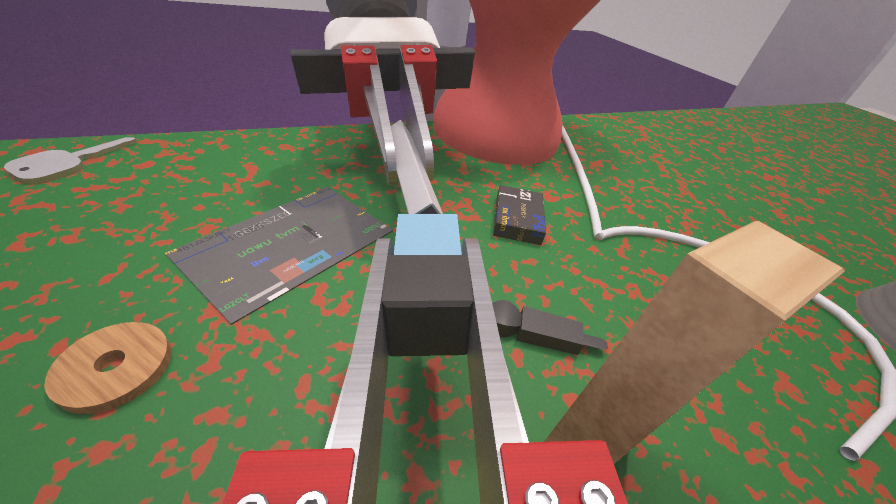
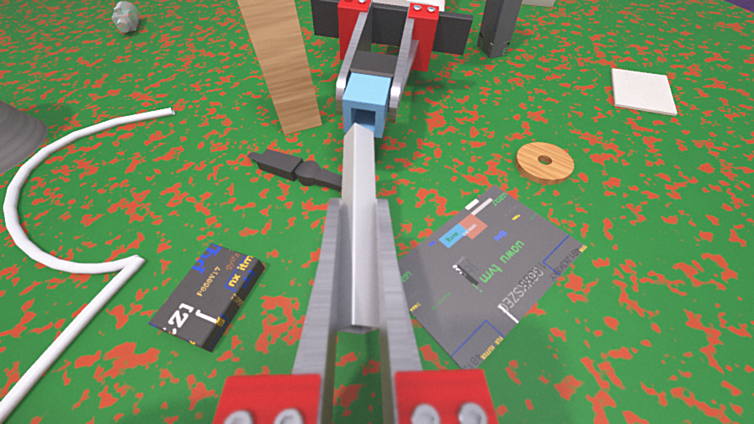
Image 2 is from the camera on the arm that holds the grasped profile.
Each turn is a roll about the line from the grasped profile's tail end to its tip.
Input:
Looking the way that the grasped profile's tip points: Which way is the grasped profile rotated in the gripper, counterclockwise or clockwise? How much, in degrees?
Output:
32° clockwise
